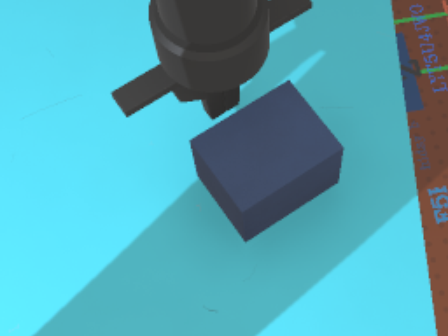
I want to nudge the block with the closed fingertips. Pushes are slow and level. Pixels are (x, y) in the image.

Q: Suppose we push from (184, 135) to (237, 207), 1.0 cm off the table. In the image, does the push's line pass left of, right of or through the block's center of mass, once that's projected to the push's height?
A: Left of it

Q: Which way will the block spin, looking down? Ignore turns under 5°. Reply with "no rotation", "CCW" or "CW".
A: CCW
